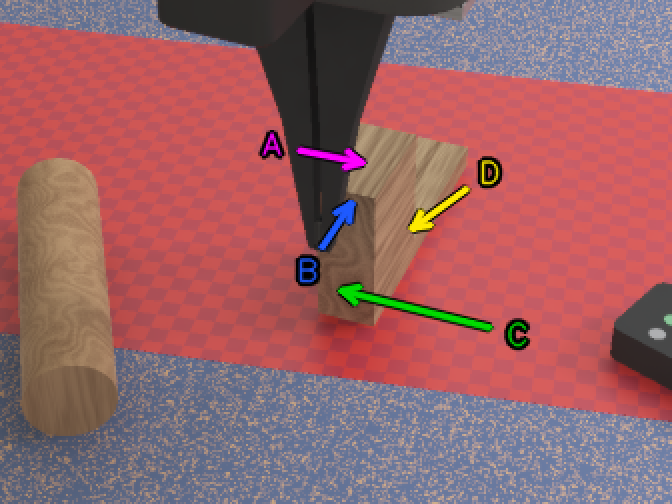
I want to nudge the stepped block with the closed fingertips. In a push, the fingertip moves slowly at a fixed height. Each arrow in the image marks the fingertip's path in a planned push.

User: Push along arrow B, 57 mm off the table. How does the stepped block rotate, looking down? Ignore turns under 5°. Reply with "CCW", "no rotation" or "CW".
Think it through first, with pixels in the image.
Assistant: The push goes from (322, 247) to (351, 203).
In the image, it goes mostly up.
The center of mass is at (378, 217). Projected to the push's height, it's at (378, 164).
The push's line passes through the center of mass.
Pushing up, through the center of mass, slides it with almost no turn.
Answer: no rotation
